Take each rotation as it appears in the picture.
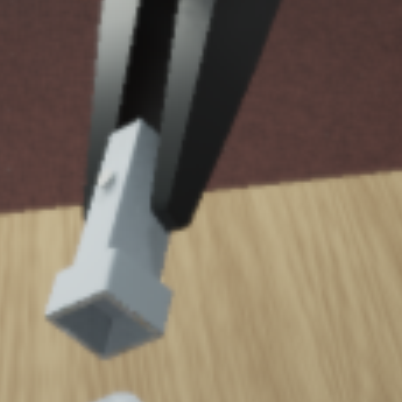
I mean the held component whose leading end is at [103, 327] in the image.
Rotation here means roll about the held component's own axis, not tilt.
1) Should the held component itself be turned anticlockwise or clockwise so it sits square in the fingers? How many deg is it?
clockwise, 15°
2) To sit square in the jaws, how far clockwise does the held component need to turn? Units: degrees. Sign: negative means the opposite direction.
+15
